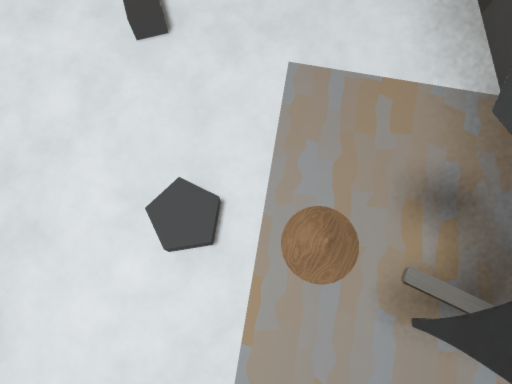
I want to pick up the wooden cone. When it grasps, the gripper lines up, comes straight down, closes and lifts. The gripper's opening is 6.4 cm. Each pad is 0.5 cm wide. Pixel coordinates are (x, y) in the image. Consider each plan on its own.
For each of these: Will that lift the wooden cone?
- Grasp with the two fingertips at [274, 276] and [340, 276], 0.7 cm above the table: No.
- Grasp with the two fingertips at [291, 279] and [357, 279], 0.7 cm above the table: No.
